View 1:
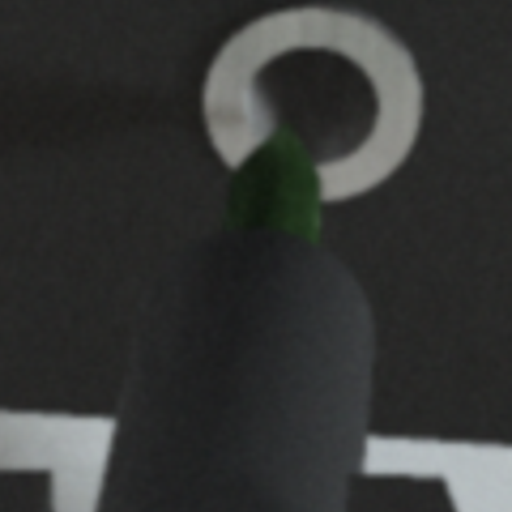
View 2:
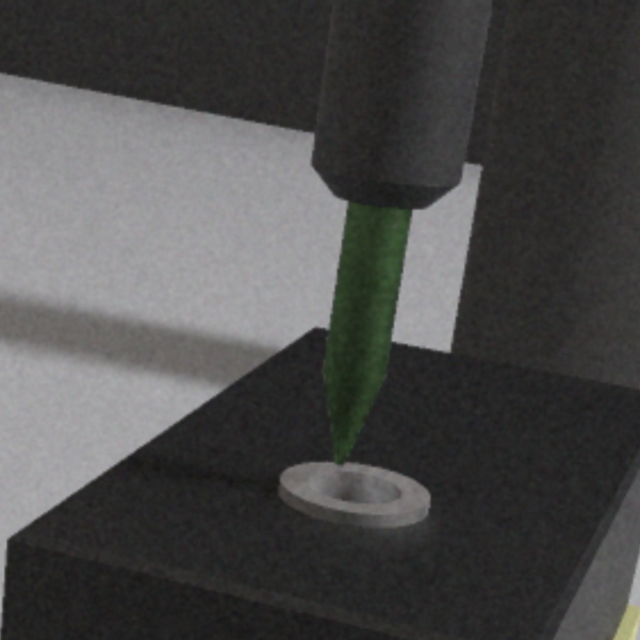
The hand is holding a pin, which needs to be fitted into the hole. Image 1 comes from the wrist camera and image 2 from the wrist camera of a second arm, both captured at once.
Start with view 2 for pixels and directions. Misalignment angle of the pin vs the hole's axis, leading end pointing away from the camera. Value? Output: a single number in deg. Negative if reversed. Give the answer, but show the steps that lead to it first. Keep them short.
If it were straight, the pin would be seen about 72° from end-on
It's seen about 74° from end-on
Its rear end leans 74 - 72 = 2° away from the camera, so its leading end points toward the camera
Final answer: -2
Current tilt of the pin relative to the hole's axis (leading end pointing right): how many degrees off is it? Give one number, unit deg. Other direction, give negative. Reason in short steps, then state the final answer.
Leading end at (339, 464)
30 mm back along its center line: (402, 63)
If it were straight, that would be at (400, 65)
The difference has a component of 1.9 px right
At about 14.12 px/mm, that's 1.9 / 14.12 = 0.1 mm
Its rear end leans asin(0.1 / 30) = 0° that way
Final answer: 0
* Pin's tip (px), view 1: (284, 129)
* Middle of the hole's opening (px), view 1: (312, 106)
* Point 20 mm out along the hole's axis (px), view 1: (291, 298)
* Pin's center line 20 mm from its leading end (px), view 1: (259, 309)
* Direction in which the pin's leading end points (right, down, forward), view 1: [0.02, -0.35, 0.94]
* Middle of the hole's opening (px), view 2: (355, 487)
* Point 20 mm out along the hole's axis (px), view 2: (395, 232)
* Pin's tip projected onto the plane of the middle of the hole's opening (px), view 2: (336, 485)
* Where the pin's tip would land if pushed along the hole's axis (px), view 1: (286, 114)
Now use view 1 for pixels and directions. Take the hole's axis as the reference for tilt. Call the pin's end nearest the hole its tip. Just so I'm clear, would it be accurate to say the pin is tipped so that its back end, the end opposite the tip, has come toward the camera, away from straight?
Yes
